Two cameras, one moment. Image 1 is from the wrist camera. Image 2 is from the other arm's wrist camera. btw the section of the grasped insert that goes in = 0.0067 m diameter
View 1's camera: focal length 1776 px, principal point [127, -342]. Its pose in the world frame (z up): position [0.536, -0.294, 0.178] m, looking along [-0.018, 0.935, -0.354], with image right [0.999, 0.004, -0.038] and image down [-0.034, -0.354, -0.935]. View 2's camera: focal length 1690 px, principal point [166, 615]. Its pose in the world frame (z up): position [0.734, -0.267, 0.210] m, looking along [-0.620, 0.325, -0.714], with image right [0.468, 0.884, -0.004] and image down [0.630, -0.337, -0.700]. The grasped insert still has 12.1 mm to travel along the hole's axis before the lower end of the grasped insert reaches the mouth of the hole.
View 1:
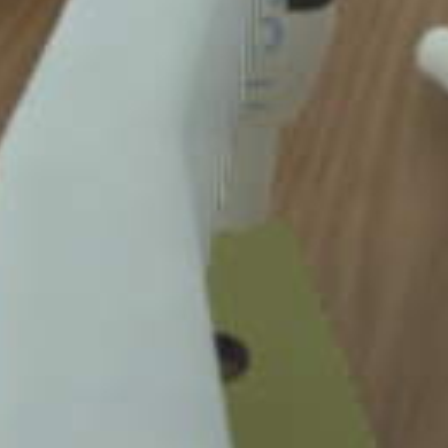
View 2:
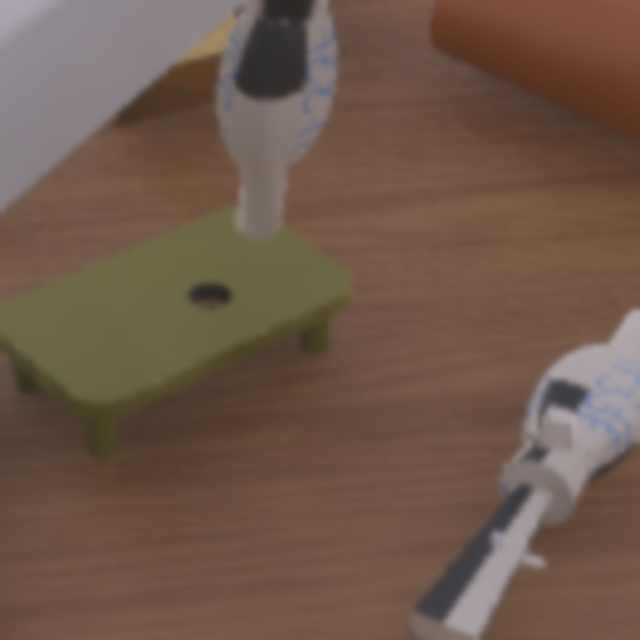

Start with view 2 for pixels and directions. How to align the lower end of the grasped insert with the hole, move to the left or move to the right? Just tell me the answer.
Left
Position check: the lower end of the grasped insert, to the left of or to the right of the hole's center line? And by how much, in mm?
7.1 mm right
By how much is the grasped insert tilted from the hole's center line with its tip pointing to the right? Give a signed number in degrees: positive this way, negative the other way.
-4.3
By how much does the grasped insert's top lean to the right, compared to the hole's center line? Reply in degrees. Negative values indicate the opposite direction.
4.3
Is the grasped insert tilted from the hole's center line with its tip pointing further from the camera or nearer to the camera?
Further
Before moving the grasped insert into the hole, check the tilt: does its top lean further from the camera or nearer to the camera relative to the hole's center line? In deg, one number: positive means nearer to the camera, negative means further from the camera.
5.5
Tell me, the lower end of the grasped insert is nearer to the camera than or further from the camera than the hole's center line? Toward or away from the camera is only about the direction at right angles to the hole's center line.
Further
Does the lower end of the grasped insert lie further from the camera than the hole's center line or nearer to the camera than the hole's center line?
Further
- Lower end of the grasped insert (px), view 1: [233, 210]
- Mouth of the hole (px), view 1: [212, 358]
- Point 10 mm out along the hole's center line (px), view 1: [210, 274]
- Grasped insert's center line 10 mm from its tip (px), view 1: [244, 124]
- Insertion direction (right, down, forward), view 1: [0.04, 0.93, 0.35]
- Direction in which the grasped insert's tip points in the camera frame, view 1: [-0.08, 0.94, 0.34]
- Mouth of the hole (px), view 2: [210, 295]
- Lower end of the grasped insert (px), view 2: [257, 225]
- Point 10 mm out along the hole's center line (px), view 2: [211, 241]
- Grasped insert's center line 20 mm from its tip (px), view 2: [272, 114]
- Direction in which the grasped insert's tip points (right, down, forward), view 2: [-0.07, 0.62, 0.78]
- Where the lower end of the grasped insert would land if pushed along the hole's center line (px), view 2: [255, 291]
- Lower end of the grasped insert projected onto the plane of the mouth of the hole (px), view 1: [235, 309]
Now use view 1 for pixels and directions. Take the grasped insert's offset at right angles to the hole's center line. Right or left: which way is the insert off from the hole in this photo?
It's off to the right.
